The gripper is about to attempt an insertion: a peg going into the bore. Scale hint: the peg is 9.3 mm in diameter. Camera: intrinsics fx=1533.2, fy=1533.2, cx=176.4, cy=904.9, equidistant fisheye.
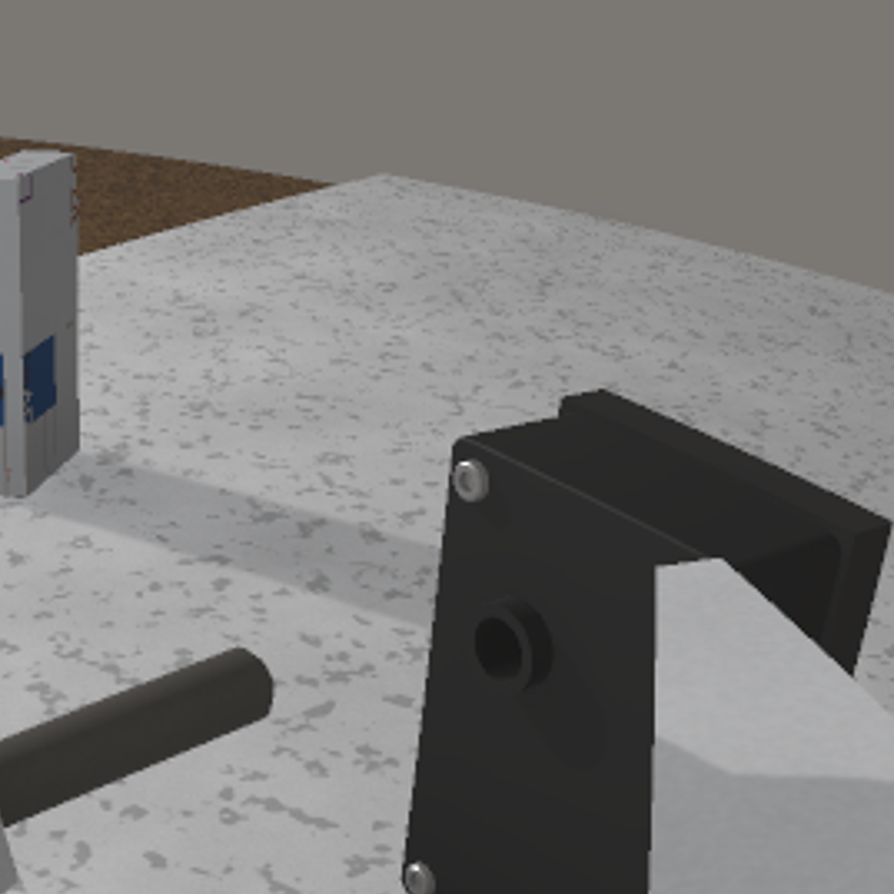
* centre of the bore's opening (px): (497, 649)
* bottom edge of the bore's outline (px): (508, 681)
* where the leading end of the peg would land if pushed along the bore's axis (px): (518, 595)
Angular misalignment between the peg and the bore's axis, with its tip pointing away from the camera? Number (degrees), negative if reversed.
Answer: -1.9
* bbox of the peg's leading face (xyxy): [242, 654, 274, 704]
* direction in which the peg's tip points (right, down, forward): [0.82, -0.39, 0.42]
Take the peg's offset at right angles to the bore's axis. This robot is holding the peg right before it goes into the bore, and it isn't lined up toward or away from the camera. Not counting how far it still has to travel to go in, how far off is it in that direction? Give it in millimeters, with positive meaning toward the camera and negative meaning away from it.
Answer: +7.8 mm
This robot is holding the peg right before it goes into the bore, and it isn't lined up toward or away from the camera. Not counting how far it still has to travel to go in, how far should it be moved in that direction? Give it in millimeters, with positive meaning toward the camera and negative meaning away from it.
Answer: -7.8 mm
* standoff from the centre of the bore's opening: 44.7 mm
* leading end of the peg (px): (258, 679)
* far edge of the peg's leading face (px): (246, 684)
